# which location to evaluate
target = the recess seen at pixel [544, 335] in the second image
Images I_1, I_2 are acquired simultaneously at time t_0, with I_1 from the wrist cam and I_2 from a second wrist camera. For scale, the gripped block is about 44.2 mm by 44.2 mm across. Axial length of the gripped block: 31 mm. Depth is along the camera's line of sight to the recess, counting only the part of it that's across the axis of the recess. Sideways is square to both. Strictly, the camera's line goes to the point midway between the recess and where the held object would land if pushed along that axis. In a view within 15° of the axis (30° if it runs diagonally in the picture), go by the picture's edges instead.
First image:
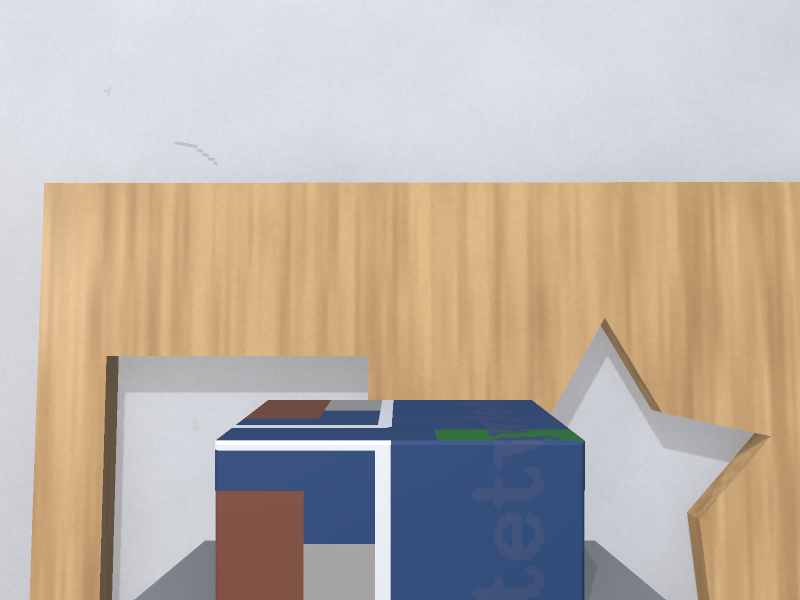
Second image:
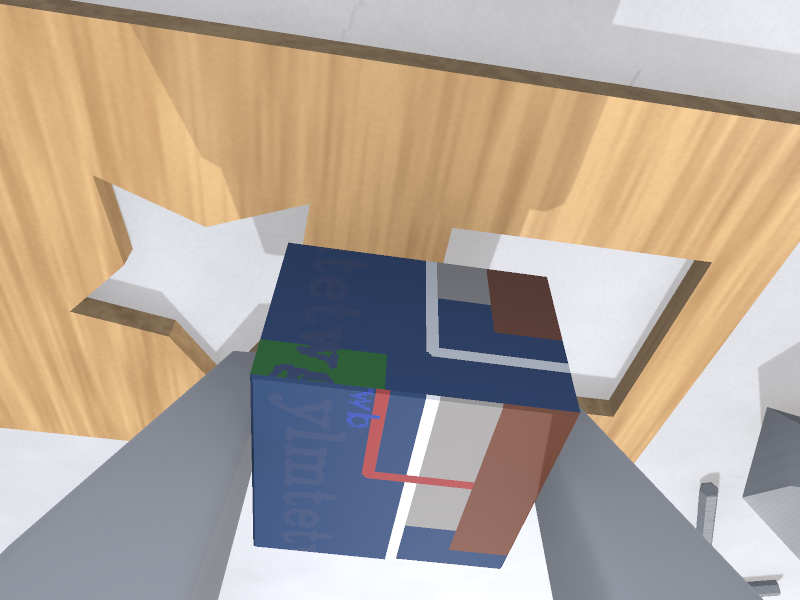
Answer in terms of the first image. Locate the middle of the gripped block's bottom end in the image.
(400, 531)
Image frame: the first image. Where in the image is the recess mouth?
(235, 489)
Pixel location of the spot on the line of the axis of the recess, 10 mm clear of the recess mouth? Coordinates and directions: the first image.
(219, 503)
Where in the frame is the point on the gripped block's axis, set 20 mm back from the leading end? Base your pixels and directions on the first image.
(400, 586)
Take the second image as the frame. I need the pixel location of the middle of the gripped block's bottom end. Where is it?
(400, 350)
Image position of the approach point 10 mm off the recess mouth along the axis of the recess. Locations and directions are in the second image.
(550, 371)
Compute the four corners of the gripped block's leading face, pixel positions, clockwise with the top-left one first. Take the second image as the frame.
(288, 241), (546, 275), (487, 434), (283, 411)
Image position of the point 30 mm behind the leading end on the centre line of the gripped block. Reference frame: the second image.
(395, 486)
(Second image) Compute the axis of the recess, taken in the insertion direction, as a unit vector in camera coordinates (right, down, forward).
[0.03, -0.69, 0.72]
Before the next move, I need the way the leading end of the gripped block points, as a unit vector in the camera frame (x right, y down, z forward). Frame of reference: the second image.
[0.03, -0.64, 0.77]
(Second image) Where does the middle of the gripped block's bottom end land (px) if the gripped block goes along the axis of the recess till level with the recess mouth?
(402, 305)
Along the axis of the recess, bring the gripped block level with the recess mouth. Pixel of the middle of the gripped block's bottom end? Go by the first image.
(400, 510)
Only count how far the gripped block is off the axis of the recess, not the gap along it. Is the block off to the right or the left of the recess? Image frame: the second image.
It's off to the left.
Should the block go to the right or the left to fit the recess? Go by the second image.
It should go to the right.
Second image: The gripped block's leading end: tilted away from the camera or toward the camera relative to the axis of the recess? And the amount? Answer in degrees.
Away, 4°
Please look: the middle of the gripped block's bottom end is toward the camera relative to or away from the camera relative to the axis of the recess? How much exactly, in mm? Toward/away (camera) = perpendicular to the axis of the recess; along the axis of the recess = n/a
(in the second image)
Toward, 12.3 mm
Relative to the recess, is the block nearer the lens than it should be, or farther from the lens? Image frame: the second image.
Nearer
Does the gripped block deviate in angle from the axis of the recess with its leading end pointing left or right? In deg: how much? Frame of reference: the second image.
Left, 1°
